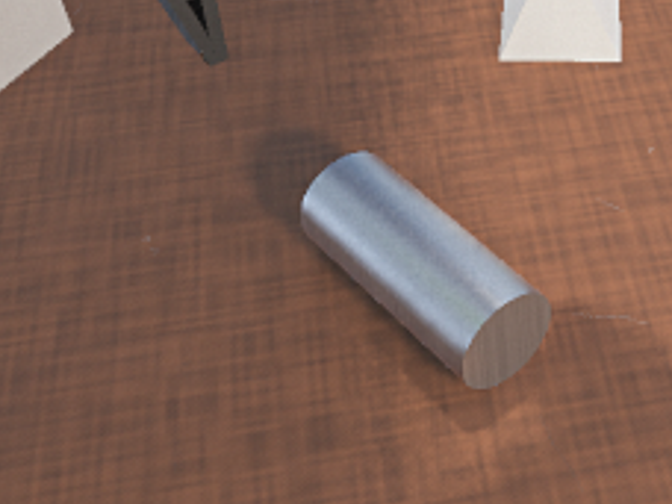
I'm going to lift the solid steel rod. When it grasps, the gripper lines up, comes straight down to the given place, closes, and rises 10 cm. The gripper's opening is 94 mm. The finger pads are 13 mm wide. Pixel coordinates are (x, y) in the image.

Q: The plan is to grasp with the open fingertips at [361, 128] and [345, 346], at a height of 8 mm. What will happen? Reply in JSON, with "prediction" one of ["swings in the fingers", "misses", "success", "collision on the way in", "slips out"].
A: {"prediction": "slips out"}
